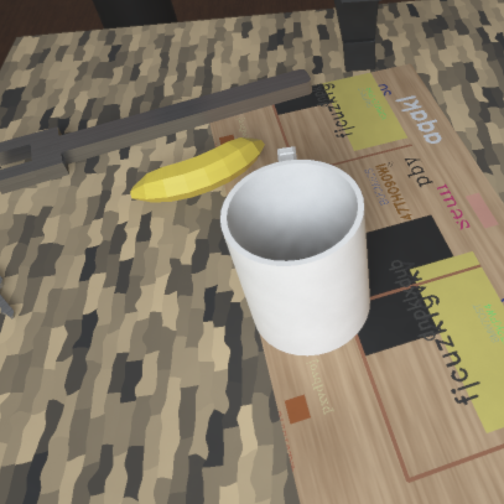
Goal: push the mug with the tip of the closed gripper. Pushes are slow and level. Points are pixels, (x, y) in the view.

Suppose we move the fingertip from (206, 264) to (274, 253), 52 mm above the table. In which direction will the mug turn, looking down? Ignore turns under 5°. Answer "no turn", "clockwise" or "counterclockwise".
no turn
